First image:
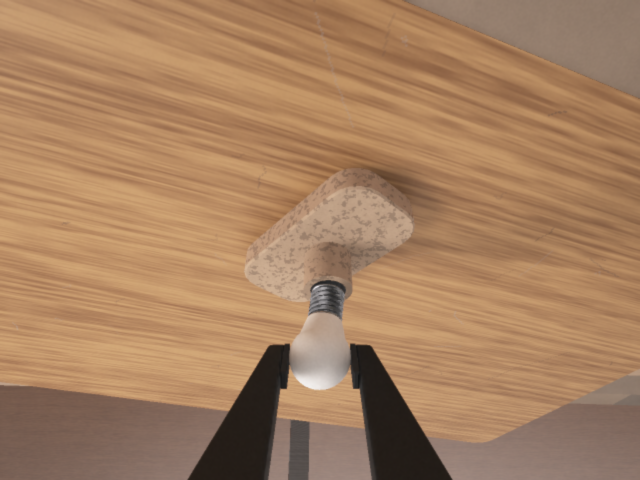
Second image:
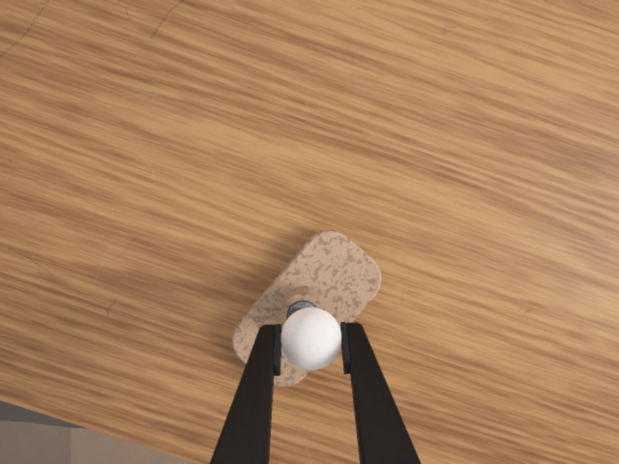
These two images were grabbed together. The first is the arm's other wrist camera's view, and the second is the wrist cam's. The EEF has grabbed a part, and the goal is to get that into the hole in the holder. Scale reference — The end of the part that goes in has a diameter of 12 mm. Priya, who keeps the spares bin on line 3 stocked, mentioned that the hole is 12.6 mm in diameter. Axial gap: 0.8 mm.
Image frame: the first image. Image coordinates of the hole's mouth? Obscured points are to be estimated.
(328, 290)
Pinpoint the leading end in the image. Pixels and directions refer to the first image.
(328, 293)
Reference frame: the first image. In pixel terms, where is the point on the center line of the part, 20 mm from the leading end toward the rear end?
(321, 343)
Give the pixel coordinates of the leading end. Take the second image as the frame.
(303, 316)
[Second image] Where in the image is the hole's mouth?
(303, 316)
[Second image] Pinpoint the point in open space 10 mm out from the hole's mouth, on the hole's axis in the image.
(302, 324)
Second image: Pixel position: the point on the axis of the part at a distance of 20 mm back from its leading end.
(309, 333)
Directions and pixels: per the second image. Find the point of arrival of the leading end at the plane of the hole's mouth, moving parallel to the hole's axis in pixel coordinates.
(303, 315)
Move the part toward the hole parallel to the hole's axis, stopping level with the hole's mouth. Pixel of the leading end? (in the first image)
(328, 291)
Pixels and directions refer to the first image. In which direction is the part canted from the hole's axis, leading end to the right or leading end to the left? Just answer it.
Right
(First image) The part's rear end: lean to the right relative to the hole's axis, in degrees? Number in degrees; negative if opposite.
-7
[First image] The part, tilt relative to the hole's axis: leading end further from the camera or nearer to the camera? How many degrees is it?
1° further
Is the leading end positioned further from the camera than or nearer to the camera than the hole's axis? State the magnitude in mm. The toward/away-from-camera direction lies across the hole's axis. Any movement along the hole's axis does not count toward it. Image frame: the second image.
0 mm
